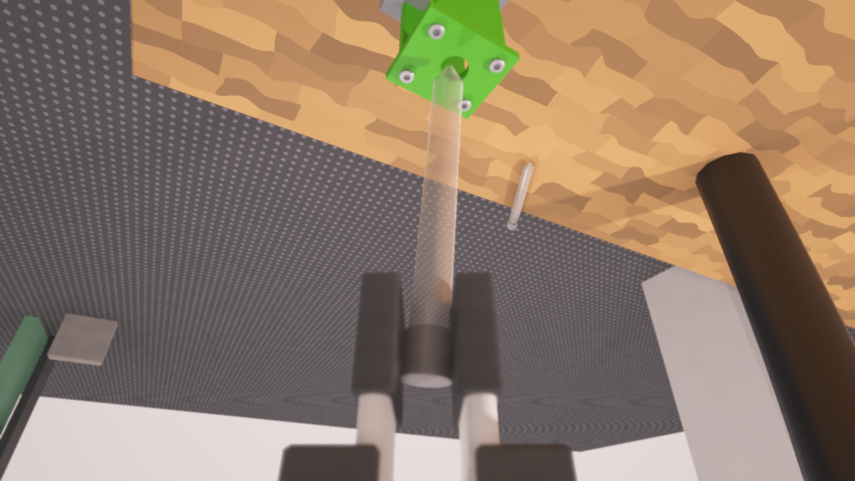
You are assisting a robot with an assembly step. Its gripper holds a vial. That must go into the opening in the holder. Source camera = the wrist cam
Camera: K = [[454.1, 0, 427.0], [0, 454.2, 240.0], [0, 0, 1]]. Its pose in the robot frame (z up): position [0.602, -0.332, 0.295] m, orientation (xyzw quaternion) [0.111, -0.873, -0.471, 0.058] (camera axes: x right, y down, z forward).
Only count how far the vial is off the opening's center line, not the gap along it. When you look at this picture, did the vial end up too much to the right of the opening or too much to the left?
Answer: left
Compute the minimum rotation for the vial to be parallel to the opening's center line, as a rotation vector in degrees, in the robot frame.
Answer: [3, -3, 0]
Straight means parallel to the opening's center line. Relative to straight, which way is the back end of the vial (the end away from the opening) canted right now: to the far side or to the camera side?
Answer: Far side
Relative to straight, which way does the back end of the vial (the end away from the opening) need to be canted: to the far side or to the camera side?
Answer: Camera side
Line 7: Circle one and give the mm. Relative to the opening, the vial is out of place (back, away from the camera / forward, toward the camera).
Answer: Forward, toward the camera, 3.6 mm
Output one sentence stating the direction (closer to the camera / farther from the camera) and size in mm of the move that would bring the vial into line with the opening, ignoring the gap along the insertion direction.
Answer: Move it 3.6 mm farther from the camera.
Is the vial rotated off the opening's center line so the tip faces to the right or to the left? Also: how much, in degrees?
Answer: right, 4°
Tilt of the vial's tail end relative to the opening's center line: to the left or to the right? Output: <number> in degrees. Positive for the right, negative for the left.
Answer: -4
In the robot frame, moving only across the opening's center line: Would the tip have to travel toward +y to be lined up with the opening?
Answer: yes
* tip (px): (449, 67)
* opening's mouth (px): (454, 69)
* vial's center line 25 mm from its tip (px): (445, 122)
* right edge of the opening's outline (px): (468, 68)
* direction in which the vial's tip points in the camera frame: [0.08, -0.85, 0.52]
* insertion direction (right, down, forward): [0.00, -0.84, 0.55]
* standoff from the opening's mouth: 4.1 mm
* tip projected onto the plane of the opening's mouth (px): (449, 60)
